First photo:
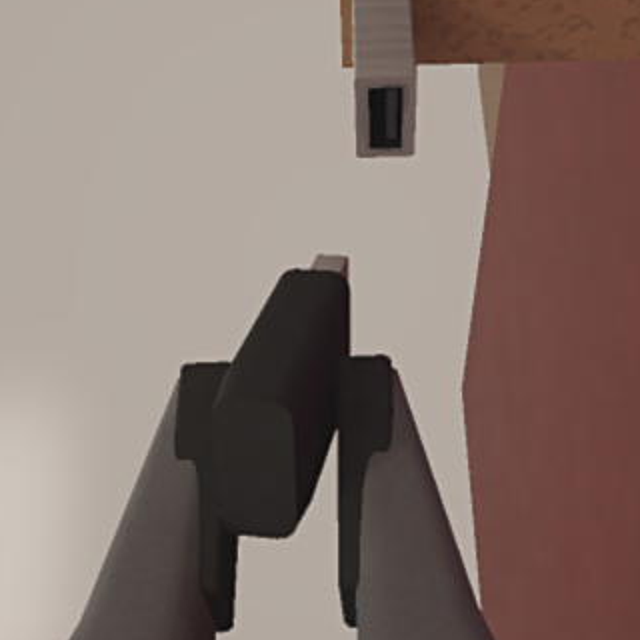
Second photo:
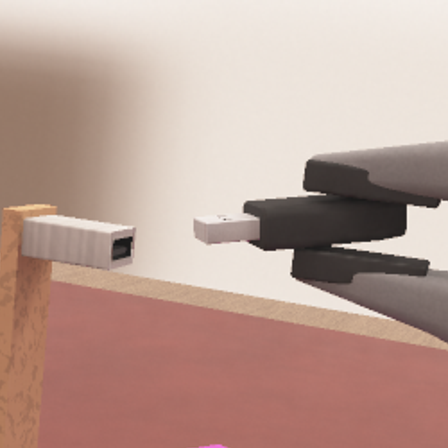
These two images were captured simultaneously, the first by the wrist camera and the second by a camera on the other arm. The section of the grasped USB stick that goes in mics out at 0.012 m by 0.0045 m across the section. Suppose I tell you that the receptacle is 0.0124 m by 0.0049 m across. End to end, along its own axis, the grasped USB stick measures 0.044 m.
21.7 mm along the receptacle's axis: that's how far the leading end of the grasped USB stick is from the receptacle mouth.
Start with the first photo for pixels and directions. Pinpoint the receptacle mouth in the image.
(385, 118)
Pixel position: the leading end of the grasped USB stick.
(333, 293)
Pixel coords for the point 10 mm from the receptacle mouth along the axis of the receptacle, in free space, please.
(388, 171)
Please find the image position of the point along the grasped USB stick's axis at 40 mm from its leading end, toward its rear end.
(263, 451)
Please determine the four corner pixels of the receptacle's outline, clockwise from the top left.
(368, 87), (403, 86), (401, 147), (368, 148)
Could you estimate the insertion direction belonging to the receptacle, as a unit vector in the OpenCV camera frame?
[-0.01, -0.80, 0.60]
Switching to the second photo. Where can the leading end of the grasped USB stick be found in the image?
(199, 230)
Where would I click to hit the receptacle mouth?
(122, 248)
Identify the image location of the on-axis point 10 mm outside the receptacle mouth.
(162, 254)
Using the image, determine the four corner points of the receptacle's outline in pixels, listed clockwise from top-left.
(113, 239), (132, 235), (130, 256), (111, 261)
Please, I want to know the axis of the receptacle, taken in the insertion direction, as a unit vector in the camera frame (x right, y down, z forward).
[-0.95, -0.19, 0.26]
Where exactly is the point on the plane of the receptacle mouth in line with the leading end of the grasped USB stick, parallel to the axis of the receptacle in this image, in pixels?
(105, 216)
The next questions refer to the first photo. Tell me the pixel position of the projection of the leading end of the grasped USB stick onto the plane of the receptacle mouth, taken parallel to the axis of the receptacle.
(332, 177)
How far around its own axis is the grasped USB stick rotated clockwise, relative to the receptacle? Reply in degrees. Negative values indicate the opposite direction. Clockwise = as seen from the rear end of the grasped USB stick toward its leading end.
-1.8
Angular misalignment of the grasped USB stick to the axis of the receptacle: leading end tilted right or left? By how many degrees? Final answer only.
Right, 10.0°
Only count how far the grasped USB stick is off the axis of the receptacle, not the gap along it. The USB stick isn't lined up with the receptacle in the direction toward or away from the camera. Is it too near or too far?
Too far
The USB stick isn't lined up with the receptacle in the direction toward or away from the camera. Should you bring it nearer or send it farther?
Nearer
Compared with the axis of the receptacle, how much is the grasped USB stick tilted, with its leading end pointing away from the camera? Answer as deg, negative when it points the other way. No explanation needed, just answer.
30.1
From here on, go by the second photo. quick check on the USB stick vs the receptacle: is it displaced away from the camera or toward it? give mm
toward the camera, 13.1 mm
